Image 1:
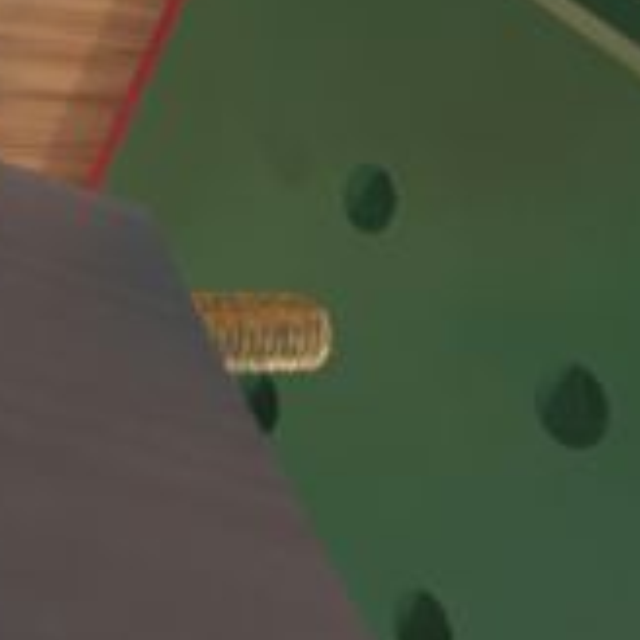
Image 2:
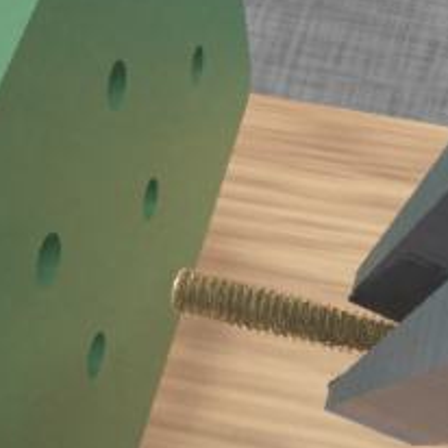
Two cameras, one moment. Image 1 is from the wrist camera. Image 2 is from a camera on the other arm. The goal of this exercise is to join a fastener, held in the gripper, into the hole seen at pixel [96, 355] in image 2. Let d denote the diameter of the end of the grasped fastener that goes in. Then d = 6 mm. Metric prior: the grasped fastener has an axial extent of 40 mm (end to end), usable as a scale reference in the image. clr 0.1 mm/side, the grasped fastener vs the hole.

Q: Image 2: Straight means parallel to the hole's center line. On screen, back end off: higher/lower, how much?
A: Lower, 3.0°
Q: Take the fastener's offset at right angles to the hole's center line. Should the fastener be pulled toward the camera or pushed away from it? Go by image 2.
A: pushed
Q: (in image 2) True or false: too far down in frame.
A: False
